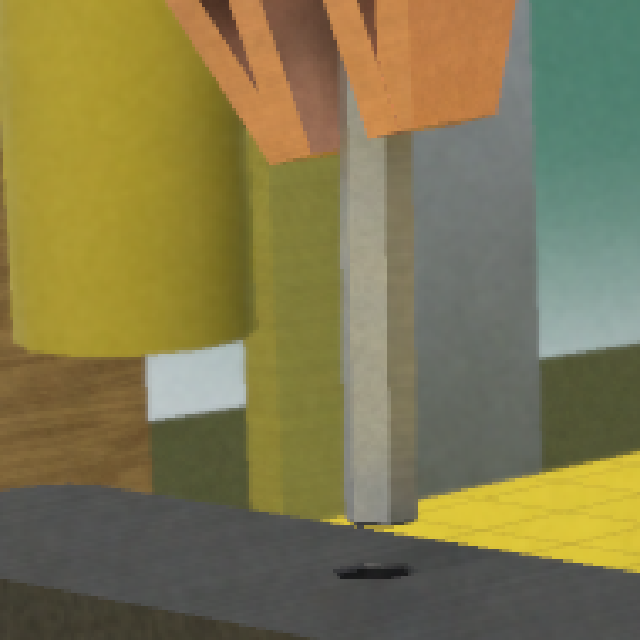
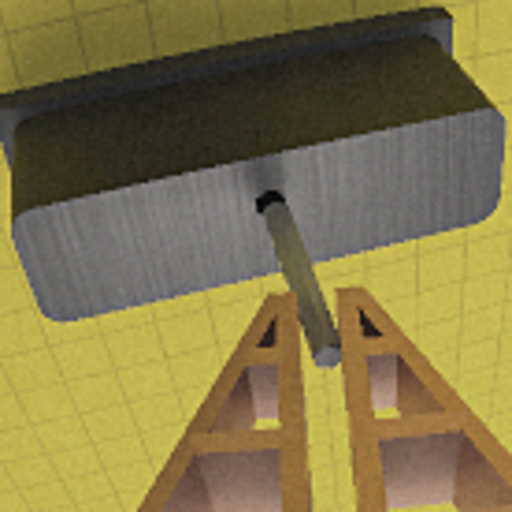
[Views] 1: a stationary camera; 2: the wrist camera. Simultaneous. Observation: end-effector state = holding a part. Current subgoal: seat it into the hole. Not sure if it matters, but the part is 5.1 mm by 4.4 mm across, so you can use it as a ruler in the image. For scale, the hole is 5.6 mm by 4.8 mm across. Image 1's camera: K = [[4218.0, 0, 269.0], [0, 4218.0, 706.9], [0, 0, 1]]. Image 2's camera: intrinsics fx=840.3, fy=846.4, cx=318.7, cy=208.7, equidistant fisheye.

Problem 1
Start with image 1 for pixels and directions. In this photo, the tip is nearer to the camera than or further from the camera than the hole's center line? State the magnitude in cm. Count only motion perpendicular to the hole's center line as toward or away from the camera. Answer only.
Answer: Further, 0.01 cm

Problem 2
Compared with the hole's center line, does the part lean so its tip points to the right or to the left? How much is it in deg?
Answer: Left, 1.3°

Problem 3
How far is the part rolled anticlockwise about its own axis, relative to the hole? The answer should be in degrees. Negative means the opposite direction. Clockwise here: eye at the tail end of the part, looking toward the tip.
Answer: 0.0
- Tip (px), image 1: (380, 523)
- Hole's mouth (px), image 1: (375, 571)
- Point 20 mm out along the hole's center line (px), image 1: (364, 278)
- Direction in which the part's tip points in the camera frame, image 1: [0.02, 0.99, 0.17]
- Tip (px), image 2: (275, 212)
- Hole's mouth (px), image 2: (270, 203)
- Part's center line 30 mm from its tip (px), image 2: (318, 326)
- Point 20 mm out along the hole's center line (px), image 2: (299, 277)
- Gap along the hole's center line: 0.33 cm
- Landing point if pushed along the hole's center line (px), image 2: (271, 201)
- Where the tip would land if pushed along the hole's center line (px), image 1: (382, 570)
